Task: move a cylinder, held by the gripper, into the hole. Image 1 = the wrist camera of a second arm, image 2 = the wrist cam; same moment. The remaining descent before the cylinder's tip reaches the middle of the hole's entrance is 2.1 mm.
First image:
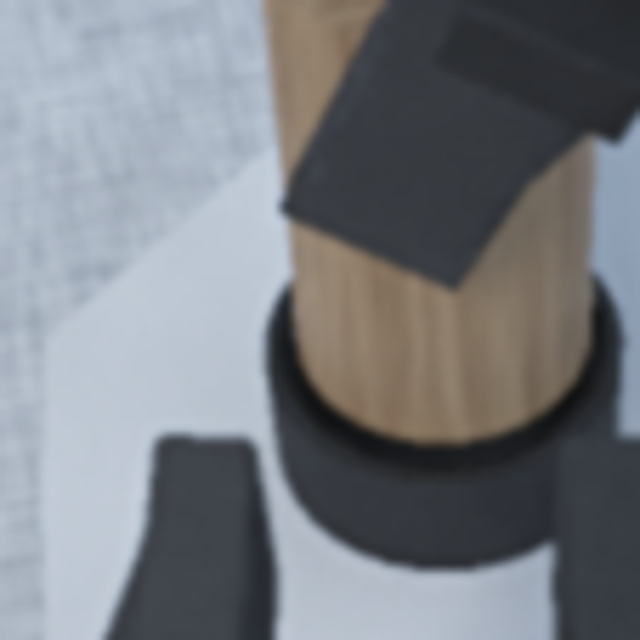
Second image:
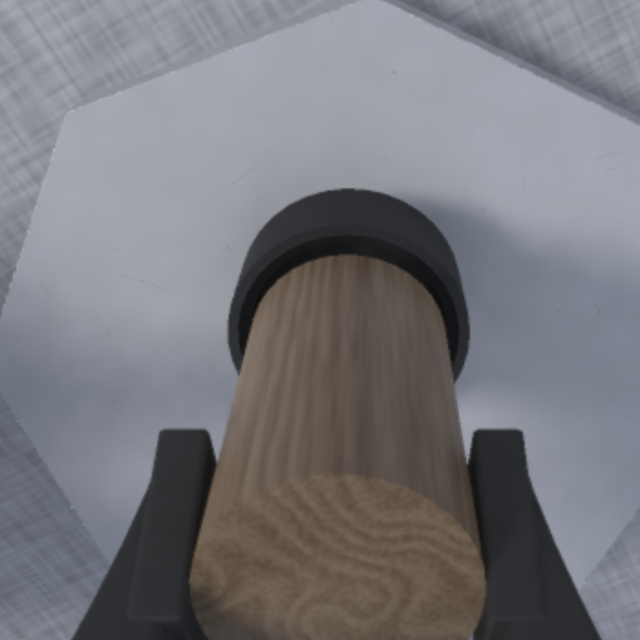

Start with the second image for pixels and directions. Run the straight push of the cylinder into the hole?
Yes. It's lined up and straight, so guide it straight in.
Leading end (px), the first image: [443, 327]
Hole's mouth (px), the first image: [443, 339]
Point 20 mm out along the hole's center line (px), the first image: [439, 213]
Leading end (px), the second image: [348, 344]
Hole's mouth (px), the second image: [348, 337]
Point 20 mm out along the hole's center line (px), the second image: [345, 404]
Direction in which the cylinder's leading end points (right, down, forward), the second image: [0.00, -0.43, 0.90]
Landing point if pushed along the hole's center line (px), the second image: [348, 338]
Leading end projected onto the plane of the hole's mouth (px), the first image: [444, 339]
